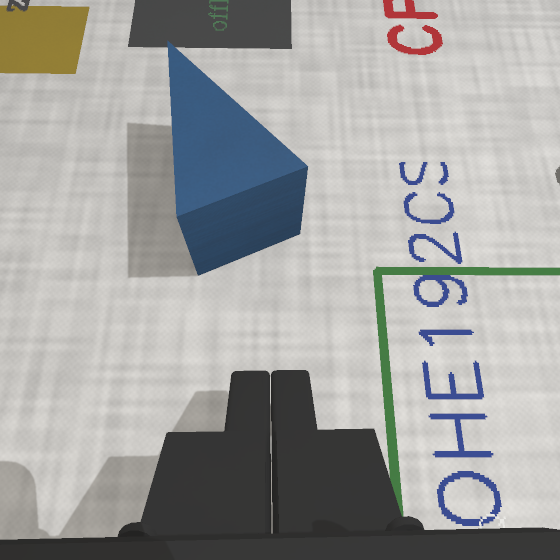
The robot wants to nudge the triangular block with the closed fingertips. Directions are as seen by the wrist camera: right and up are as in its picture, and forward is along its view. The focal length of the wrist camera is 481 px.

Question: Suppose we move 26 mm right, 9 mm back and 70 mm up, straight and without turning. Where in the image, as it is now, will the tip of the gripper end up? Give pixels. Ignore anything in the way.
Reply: (381, 98)

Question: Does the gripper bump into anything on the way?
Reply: No.
